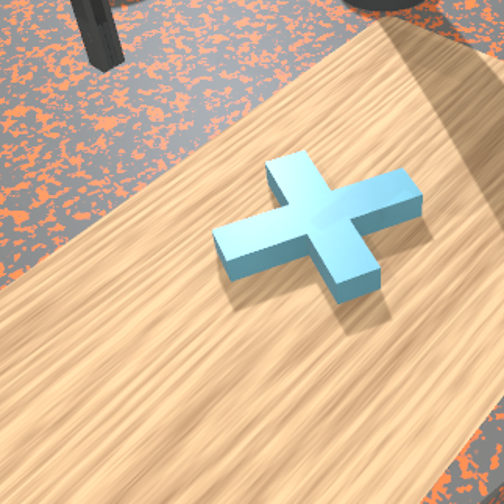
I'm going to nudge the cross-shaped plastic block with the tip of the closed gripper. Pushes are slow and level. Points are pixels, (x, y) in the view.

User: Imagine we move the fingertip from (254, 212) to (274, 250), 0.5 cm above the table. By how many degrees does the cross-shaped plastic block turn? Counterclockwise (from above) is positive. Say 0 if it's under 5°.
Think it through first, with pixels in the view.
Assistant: In the view, it goes mostly down.
The center of mass is at (320, 222). Projected to the push's height, it's at (320, 227).
The push's line passes left of the center of mass.
Pushing down, left of the center of mass, turns it counterclockwise.
Answer: 20
